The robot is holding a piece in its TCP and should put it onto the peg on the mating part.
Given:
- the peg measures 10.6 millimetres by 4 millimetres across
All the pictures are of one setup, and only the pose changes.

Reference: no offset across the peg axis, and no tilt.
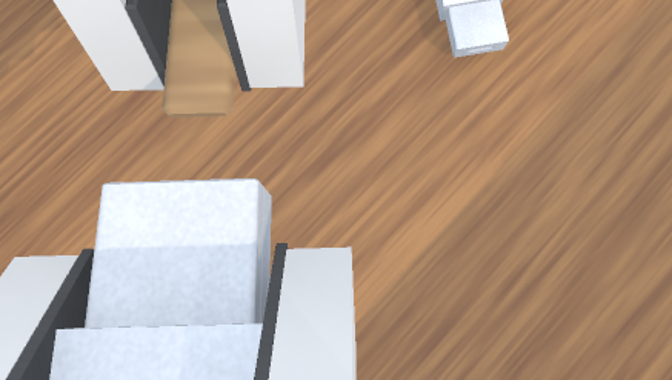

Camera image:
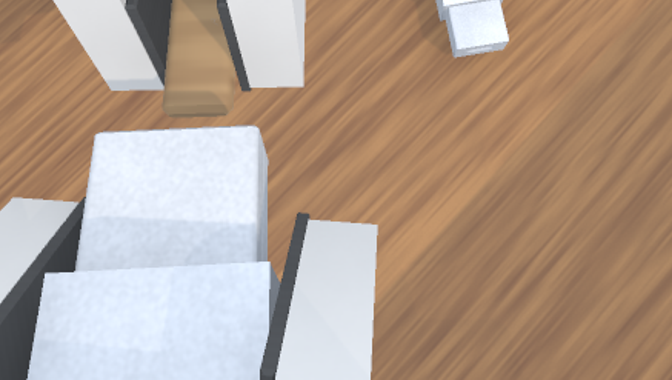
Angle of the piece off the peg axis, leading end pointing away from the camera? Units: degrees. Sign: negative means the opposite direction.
6.5
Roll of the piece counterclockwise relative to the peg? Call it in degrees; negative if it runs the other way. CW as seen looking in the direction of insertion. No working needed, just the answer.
-2.6
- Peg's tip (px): (197, 115)
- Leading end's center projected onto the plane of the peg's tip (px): (190, 104)

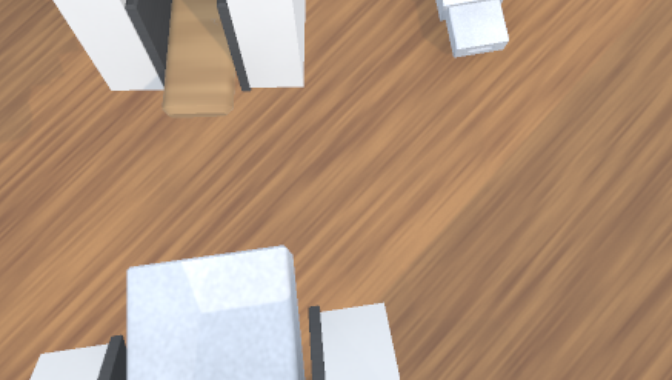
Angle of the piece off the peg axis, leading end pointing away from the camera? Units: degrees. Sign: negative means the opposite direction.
1.5
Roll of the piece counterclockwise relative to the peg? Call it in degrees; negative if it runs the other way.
-2.0
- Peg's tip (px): (197, 115)
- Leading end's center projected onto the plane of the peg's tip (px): (222, 120)
